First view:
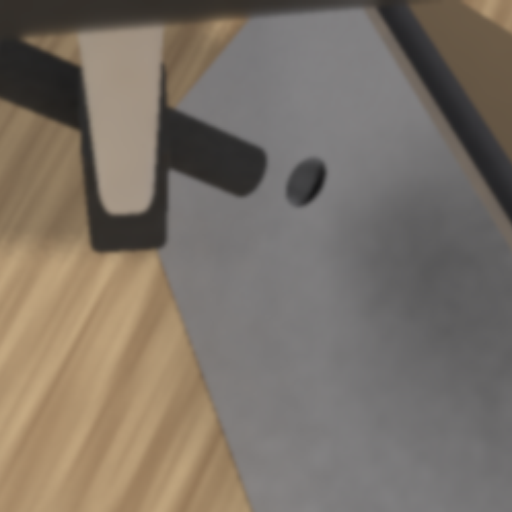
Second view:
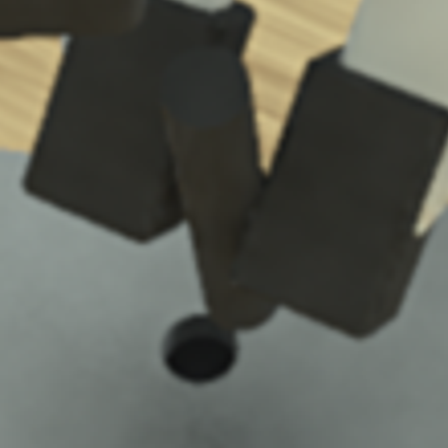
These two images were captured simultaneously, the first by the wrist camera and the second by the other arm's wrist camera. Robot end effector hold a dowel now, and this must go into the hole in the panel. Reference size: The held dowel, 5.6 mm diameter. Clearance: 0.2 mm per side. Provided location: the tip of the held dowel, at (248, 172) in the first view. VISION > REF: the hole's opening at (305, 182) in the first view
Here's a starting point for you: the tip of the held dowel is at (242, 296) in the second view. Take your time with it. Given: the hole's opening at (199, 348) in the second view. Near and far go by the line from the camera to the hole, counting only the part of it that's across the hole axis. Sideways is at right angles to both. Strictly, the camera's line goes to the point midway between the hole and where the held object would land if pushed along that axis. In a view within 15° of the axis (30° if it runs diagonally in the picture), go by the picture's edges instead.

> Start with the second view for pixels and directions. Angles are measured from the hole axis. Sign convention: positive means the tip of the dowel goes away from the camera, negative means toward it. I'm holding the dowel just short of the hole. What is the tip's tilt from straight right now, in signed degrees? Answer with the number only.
3
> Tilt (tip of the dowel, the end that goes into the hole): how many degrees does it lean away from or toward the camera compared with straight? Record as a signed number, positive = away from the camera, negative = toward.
3°
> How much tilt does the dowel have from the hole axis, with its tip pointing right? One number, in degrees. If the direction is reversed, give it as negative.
3
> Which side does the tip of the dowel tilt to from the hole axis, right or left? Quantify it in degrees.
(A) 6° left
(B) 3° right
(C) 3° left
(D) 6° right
B
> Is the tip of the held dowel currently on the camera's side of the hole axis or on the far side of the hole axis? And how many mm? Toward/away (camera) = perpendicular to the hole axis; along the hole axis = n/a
1.0 mm to the camera's side
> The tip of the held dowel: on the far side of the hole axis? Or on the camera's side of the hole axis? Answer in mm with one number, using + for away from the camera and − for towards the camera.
-1.0
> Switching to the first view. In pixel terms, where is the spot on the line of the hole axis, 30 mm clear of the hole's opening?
(105, 82)
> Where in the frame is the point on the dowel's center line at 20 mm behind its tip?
(98, 107)
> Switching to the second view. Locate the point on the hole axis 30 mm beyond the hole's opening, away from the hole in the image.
(182, 161)
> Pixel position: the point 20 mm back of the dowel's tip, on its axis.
(221, 178)
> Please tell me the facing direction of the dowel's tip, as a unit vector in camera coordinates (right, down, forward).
[0.24, 0.35, 0.91]
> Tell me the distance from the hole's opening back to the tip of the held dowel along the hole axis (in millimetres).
10.8
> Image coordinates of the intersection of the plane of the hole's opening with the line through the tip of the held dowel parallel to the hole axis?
(245, 357)
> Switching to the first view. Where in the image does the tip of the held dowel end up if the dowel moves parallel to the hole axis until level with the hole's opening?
(314, 204)
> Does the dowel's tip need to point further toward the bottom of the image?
Yes
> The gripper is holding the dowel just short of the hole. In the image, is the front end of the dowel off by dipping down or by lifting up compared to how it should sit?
up
